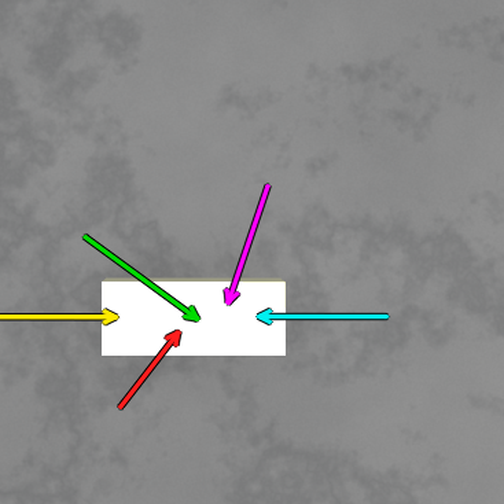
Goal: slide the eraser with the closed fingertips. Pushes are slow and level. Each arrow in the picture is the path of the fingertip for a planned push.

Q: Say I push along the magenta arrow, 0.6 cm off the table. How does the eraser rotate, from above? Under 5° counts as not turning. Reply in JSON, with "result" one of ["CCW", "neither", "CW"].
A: {"result": "CW"}

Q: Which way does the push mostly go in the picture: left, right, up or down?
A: down
